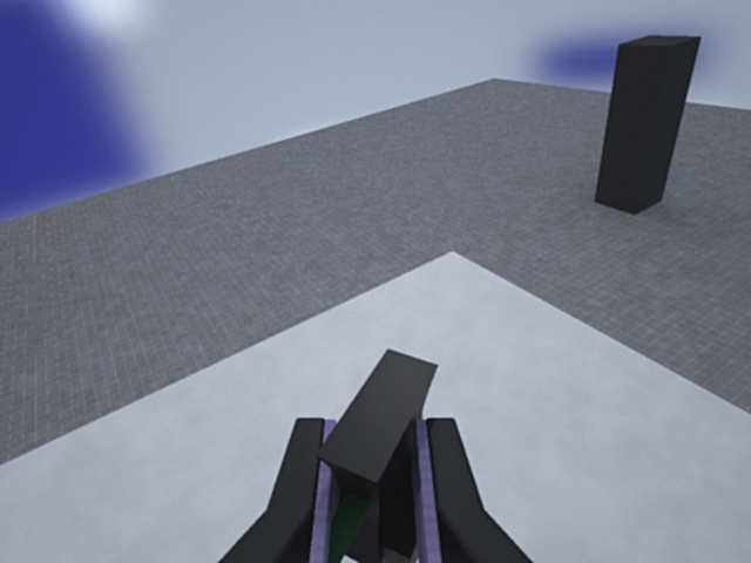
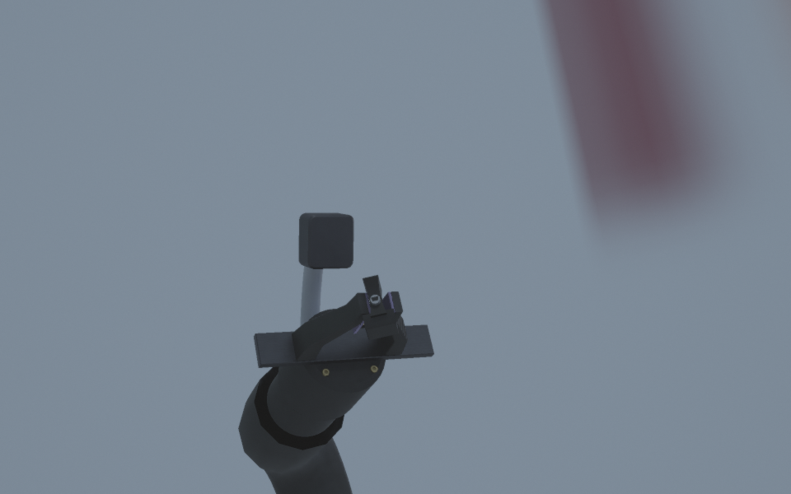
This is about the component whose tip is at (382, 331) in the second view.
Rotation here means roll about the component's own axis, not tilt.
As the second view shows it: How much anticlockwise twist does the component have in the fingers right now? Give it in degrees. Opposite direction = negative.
26
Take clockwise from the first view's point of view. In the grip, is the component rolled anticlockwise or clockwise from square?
Clockwise
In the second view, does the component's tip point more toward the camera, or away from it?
Toward
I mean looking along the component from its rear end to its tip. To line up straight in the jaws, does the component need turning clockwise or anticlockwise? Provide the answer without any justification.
Anticlockwise
